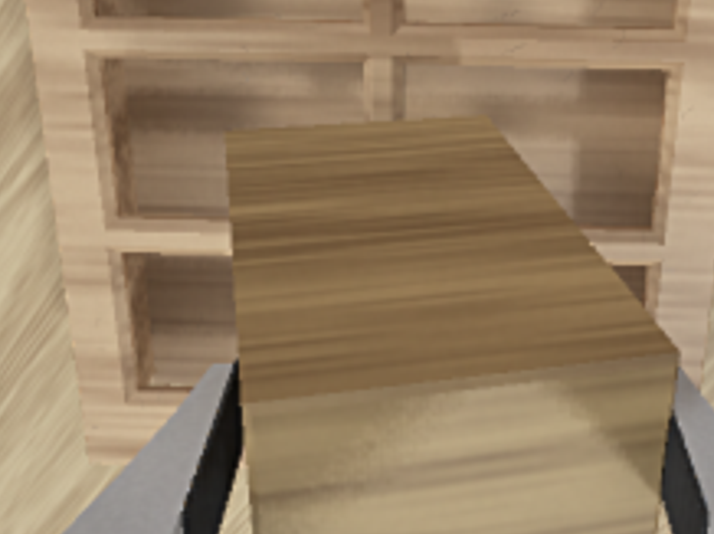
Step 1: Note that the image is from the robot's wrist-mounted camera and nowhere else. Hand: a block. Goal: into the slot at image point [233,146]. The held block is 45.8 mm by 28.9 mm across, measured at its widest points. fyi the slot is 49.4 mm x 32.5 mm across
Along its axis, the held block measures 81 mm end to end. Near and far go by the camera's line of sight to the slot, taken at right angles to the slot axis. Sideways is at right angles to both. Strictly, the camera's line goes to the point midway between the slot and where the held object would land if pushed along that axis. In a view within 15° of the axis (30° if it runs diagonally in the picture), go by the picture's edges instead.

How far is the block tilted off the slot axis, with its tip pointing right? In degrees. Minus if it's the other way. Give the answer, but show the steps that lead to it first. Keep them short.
Tip at (359,196)
50 mm back along its center line: (413,342)
If it were straight, that would be at (320,332)
The difference has a component of 88.7 px right
At about 7.41 px/mm, that's 88.7 / 7.41 = 12.0 mm
Its tail end leans asin(12.0 / 50) = 14° that way, so its tip points left
So: -14

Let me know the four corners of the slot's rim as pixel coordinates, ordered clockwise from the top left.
(95,59), (362,65), (364,228), (113,221)

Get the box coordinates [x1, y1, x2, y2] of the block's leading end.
[230, 118, 479, 274]

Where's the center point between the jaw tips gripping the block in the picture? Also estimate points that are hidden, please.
(445,397)

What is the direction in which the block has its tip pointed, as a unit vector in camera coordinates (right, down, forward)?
[-0.22, -0.39, 0.89]

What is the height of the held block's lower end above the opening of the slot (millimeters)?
11.7

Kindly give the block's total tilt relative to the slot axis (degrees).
14
